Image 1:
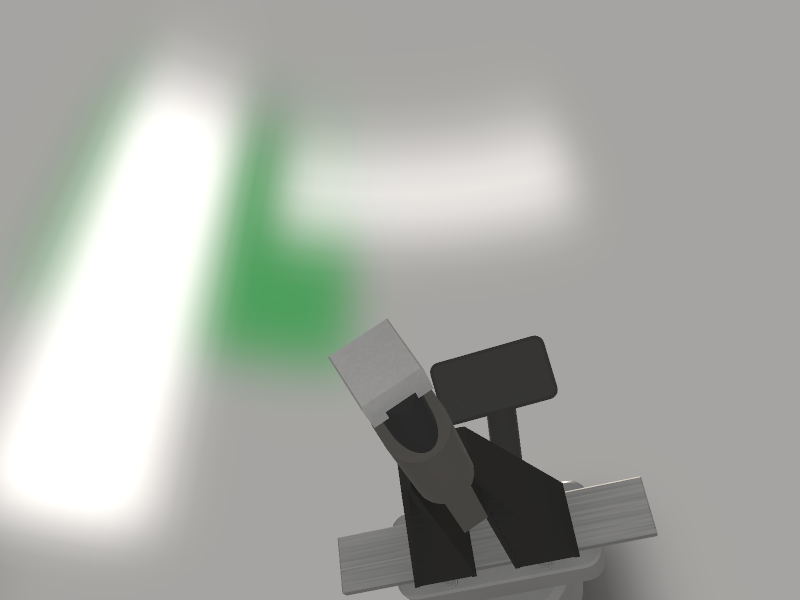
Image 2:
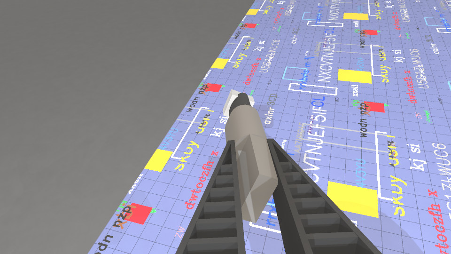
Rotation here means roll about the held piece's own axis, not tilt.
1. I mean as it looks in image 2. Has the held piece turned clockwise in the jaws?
Yes
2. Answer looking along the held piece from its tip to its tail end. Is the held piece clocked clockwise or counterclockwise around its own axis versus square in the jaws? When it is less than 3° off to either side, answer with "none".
Counterclockwise
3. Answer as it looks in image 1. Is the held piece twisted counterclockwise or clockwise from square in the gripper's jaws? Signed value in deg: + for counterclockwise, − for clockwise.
+23.8
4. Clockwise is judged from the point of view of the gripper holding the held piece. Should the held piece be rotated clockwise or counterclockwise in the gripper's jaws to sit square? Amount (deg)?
Counterclockwise, 23.8°
